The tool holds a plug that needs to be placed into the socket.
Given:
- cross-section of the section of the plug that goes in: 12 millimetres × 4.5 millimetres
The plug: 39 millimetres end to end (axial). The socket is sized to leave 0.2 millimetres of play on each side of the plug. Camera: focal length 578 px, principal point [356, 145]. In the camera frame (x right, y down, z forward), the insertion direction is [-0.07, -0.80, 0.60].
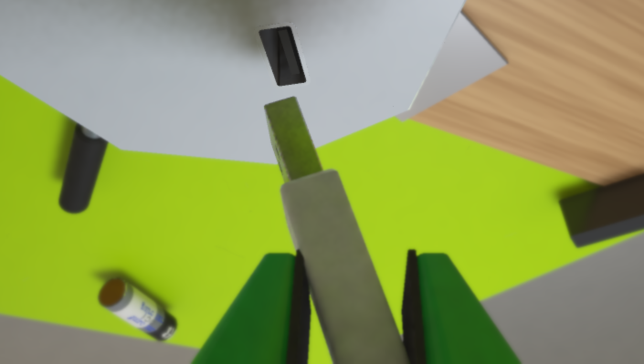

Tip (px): [282, 120]
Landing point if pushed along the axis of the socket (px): [283, 54]
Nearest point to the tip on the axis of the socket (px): [283, 123]
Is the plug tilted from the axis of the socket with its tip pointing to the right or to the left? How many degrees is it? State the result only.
17° left
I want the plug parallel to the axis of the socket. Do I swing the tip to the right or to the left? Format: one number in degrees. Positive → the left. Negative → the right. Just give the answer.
-17
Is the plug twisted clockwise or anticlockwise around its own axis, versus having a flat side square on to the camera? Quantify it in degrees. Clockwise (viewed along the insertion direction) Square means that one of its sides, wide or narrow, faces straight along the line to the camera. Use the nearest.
5° clockwise
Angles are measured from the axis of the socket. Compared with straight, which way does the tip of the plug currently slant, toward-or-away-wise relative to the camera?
Toward the camera
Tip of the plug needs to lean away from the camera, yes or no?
Yes
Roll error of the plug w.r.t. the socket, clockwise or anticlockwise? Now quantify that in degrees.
7° clockwise
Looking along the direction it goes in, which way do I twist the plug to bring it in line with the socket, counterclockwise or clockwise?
Twist it 7° counterclockwise.
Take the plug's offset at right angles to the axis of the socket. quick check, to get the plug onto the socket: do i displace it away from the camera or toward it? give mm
away from the camera, 1 mm
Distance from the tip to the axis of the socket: 0.001 m
